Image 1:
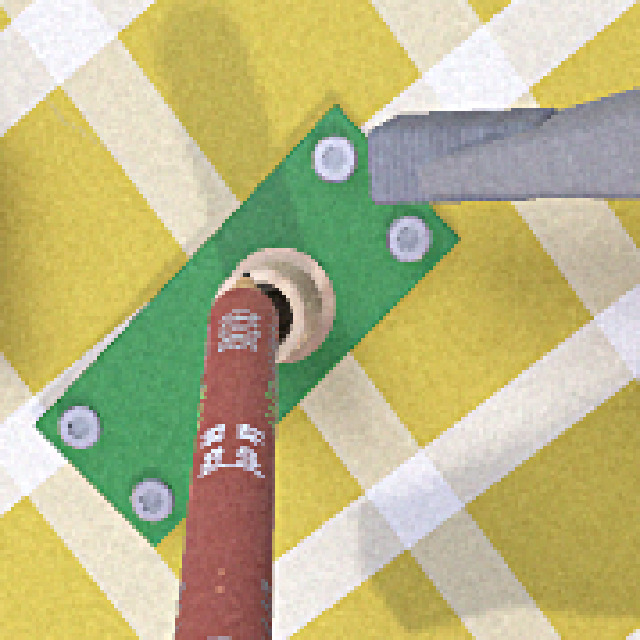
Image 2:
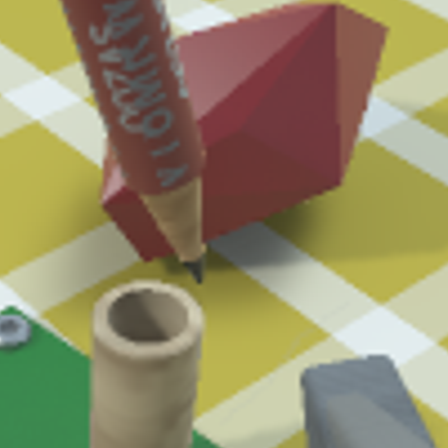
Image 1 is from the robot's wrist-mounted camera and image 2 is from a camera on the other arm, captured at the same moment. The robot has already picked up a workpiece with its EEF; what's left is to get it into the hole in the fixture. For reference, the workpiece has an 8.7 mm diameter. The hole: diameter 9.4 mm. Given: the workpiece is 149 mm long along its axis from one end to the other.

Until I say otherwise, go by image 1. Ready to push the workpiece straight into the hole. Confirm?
No. Swing the workpiece's tail end 4 degrees left and 17 degrees up in the image, pivoting on its leading end. Shift the workpiece 1 mm right and 6 mm down in the image. Then guide it straight in.
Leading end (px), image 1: [246, 274]
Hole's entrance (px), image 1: [258, 317]
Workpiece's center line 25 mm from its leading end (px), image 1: [242, 343]
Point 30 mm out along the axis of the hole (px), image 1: [233, 331]
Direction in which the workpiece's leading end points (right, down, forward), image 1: [0.00, -0.56, 0.83]
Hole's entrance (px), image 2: [147, 316]
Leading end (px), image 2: [199, 280]
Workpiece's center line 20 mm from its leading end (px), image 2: [157, 146]
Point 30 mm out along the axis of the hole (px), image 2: [161, 87]
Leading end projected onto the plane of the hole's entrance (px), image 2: [196, 309]
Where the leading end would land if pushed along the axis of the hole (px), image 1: [250, 273]

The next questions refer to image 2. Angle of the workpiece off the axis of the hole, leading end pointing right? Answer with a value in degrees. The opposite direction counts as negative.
16

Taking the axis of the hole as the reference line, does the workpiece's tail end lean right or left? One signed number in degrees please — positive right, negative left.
-16
